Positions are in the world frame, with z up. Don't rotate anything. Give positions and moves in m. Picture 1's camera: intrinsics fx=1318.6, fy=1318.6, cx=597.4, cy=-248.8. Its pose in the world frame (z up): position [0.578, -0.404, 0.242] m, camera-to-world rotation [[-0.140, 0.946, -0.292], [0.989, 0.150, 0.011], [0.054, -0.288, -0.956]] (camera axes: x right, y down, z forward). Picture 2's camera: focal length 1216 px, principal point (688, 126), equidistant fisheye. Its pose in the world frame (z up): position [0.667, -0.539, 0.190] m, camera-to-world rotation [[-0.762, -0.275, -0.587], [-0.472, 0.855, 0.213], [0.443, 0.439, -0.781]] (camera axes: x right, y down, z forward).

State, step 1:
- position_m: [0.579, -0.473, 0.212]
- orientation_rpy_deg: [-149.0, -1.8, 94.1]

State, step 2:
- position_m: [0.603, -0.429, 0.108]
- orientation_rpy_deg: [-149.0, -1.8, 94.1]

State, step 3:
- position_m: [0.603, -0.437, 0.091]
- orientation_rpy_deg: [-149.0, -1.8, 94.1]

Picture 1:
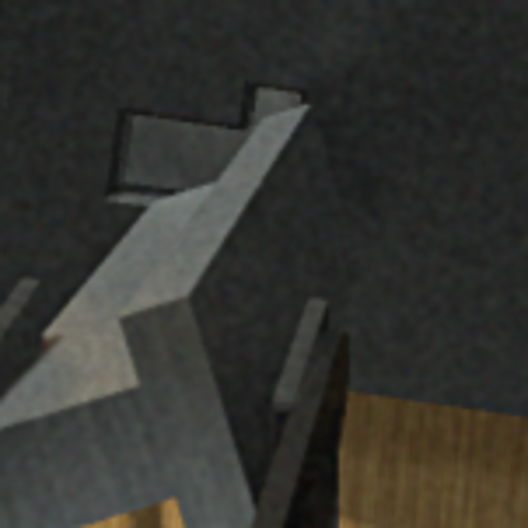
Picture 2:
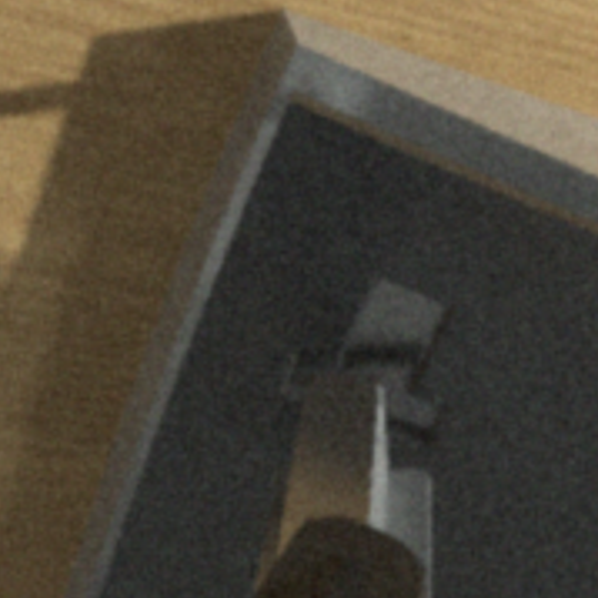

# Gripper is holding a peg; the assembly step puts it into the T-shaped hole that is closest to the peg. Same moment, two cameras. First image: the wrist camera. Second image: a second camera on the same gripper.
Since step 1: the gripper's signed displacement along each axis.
[0.024, 0.036, -0.121]

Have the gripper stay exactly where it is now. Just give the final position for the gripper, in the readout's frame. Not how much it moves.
[0.603, -0.437, 0.091]
